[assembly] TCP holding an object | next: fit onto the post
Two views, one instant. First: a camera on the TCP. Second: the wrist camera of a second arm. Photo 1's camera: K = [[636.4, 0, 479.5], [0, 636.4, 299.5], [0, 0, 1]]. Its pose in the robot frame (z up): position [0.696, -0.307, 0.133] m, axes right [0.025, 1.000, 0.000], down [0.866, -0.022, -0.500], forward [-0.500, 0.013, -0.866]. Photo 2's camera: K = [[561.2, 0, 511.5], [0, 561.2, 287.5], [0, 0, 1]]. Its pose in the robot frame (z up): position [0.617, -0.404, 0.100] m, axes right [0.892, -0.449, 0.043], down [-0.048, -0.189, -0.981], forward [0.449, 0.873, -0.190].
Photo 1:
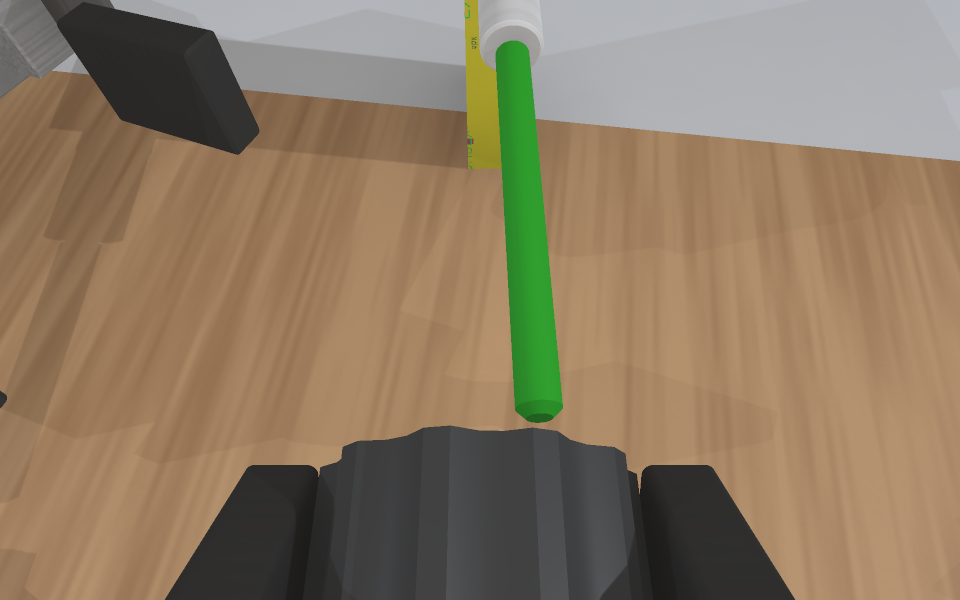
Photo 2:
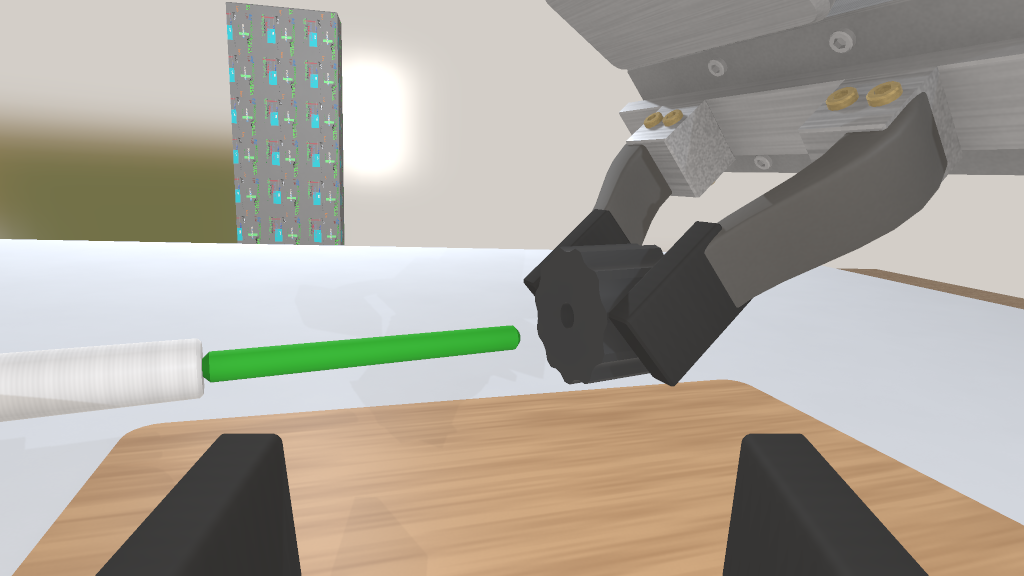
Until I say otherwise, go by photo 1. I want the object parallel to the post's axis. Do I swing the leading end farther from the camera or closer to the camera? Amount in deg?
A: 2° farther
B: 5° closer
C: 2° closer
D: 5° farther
C
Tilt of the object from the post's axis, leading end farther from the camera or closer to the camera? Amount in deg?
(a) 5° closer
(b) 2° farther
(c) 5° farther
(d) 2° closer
b
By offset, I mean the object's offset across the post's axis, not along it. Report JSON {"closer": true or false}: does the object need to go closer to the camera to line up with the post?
{"closer": false}
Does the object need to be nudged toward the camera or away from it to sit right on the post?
Away from it
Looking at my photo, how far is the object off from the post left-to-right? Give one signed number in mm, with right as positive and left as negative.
-6.5 mm
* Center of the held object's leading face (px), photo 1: (478, 480)
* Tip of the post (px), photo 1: (539, 418)
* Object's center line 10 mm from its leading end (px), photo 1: (478, 594)
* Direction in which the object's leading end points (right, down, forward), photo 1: [0.00, -0.85, 0.52]
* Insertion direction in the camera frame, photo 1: [-0.03, -0.87, 0.50]
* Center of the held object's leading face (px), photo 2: (567, 315)
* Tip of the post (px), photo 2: (517, 336)
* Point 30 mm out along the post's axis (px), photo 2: (627, 326)
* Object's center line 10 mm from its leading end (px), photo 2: (606, 311)
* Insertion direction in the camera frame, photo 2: [-0.89, 0.05, -0.45]
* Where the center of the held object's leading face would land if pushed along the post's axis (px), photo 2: (533, 318)
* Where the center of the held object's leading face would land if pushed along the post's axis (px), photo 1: (476, 400)
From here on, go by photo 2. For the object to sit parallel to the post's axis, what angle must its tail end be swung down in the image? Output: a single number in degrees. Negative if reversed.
1
